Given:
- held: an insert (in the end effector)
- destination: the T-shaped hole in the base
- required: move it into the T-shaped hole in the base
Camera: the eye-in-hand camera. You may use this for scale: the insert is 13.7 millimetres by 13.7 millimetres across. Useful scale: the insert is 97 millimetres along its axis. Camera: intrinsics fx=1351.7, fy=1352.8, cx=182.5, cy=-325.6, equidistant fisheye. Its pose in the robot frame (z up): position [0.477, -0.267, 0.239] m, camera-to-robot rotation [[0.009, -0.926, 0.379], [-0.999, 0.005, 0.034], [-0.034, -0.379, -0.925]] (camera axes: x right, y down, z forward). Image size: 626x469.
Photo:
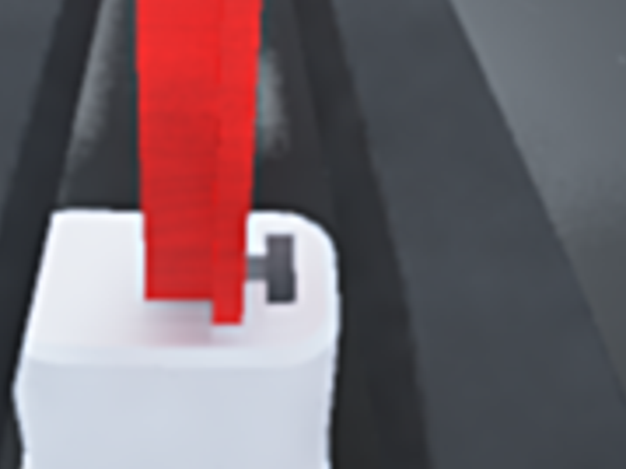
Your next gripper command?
Move the insert 7.7 mm to the right and 5.6 mm away from the viewer. Then guide it straight in.

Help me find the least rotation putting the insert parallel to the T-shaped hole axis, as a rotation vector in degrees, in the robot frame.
[-1, 0, 1]

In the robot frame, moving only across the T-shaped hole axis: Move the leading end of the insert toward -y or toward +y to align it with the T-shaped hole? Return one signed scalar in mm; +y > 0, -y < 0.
-7.6

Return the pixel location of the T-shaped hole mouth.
(247, 267)

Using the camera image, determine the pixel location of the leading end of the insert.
(193, 287)

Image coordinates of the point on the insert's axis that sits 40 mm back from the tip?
(196, 78)

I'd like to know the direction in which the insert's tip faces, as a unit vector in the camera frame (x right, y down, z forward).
[0.00, 0.91, 0.41]

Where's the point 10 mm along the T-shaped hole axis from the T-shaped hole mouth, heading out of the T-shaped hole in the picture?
(248, 221)

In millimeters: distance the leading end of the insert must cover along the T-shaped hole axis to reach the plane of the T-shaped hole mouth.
2.1 mm

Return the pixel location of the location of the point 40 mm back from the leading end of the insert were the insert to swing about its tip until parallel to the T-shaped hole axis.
(189, 77)

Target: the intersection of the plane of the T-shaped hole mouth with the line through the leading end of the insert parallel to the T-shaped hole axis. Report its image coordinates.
(193, 296)
